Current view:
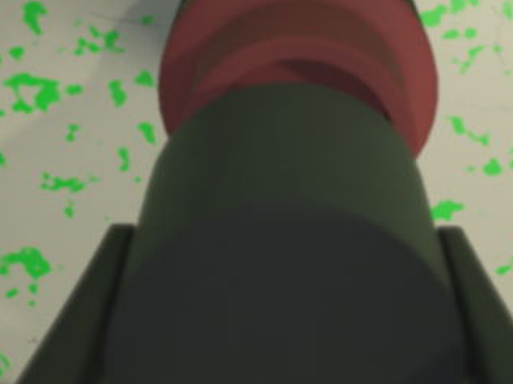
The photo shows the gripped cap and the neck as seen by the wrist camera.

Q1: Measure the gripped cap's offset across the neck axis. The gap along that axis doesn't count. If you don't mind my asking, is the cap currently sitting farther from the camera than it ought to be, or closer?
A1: farther
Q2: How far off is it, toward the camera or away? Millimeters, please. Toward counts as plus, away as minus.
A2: -5 mm
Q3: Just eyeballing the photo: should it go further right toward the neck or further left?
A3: It should go further right.
